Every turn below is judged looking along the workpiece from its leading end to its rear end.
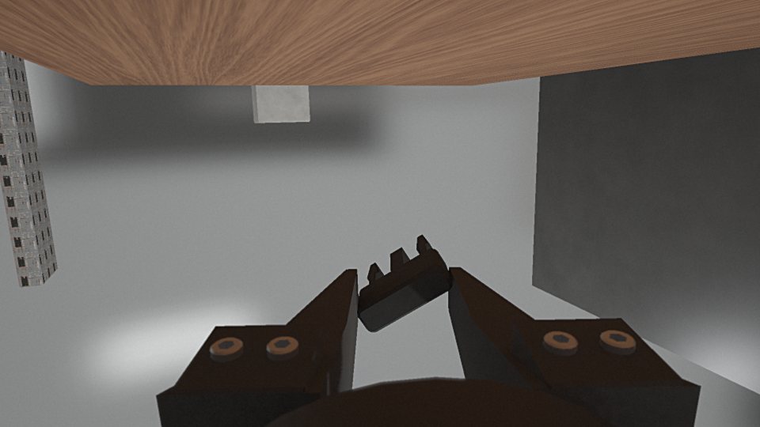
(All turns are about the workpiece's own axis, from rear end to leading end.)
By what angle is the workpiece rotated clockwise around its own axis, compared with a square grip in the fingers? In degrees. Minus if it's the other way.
31
